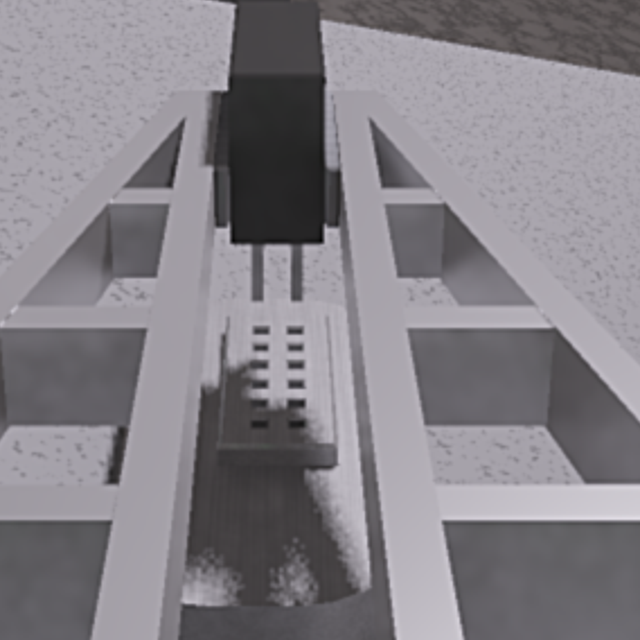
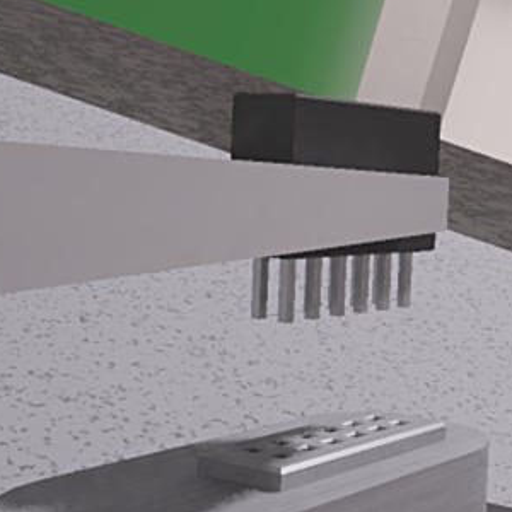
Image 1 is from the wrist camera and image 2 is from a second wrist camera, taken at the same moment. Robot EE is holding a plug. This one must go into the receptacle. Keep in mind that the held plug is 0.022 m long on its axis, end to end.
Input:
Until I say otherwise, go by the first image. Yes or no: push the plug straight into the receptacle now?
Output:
Yes. It's lined up and straight, so guide it straight in.

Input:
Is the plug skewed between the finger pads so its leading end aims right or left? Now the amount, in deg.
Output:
0 deg
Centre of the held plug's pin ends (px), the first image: [277, 256]
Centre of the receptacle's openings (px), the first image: [277, 374]
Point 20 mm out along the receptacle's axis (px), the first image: [277, 184]
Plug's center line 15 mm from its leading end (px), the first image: [277, 105]
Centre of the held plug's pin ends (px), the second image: [335, 312]
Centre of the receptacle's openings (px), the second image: [331, 435]
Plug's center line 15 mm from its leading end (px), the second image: [342, 167]
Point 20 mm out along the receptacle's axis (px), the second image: [340, 242]
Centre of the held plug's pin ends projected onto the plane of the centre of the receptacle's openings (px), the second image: [330, 435]
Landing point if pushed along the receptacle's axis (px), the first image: [277, 374]
